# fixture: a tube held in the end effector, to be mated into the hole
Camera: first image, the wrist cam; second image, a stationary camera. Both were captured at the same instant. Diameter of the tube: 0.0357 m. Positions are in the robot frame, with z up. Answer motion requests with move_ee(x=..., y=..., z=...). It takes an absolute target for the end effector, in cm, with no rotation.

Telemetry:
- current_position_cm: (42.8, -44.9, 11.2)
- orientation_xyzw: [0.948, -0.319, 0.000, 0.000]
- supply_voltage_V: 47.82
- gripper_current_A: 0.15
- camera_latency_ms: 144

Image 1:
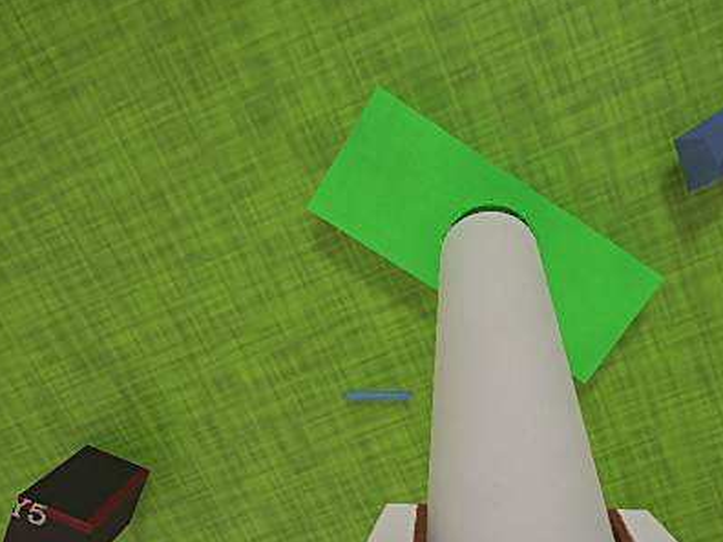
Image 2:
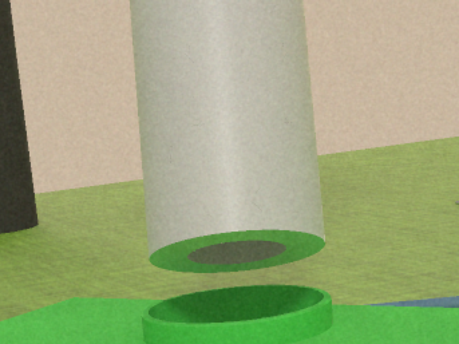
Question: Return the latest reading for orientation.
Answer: [0.948, -0.319, 0.000, 0.000]
